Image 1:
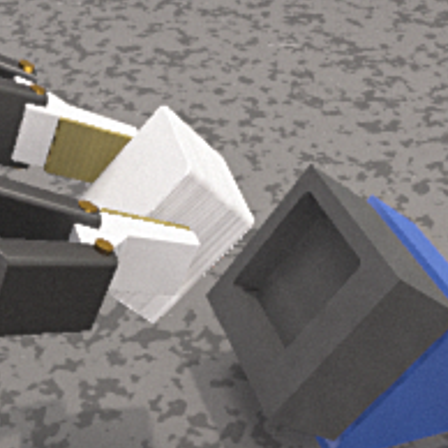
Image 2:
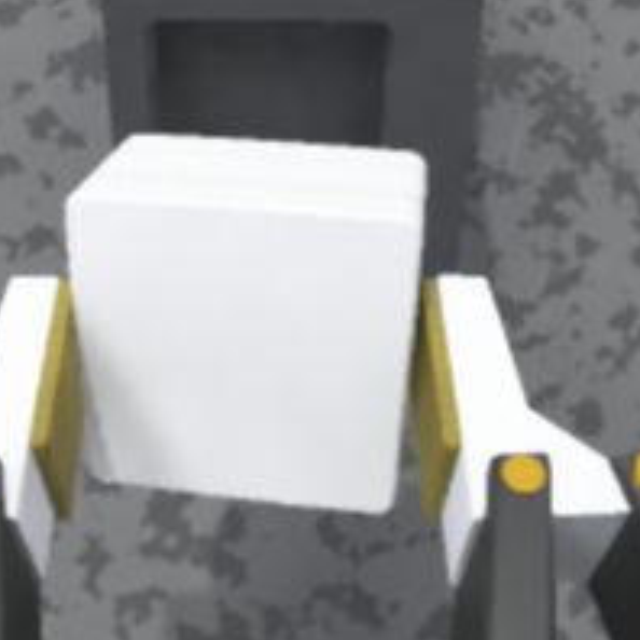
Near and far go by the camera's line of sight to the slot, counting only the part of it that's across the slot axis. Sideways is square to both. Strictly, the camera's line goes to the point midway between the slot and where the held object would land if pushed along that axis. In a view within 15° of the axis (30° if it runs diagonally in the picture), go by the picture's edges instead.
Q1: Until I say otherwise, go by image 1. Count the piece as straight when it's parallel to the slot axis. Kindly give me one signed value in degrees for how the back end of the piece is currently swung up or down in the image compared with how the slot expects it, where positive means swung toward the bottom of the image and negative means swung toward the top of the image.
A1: -10.2°
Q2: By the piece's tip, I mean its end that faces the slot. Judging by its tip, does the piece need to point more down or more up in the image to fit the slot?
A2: up
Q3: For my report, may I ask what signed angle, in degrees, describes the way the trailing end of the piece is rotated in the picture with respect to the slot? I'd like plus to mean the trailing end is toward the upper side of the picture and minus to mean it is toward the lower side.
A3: +10.2°
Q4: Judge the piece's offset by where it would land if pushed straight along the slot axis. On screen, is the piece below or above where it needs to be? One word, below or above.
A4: below
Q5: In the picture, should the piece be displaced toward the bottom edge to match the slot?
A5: No
